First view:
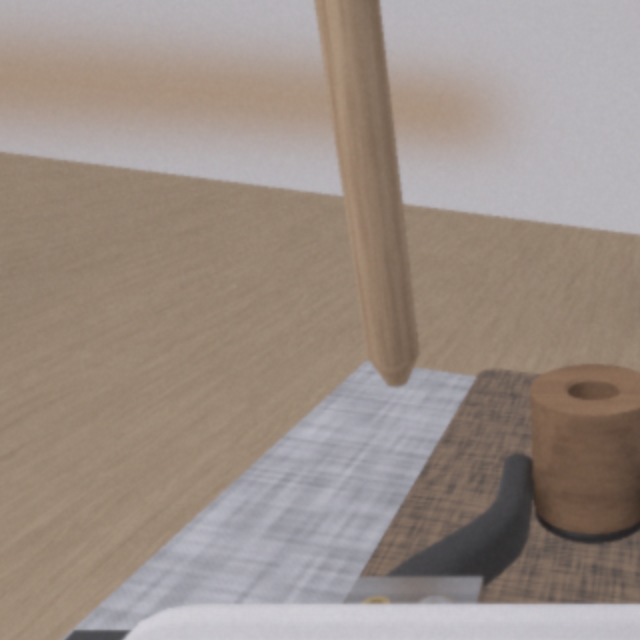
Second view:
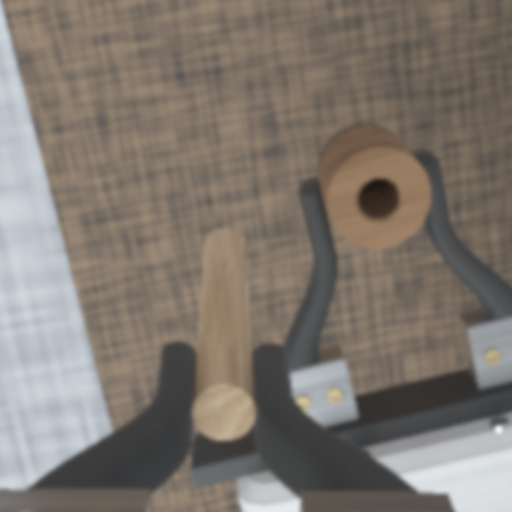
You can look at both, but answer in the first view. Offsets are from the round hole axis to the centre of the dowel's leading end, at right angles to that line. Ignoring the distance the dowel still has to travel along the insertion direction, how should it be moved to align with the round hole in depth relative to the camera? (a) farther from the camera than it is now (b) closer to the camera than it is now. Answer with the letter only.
b
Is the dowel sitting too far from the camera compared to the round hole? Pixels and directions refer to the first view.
Yes
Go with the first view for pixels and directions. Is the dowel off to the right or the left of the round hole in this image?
The left
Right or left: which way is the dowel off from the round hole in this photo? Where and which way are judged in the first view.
It's off to the left.
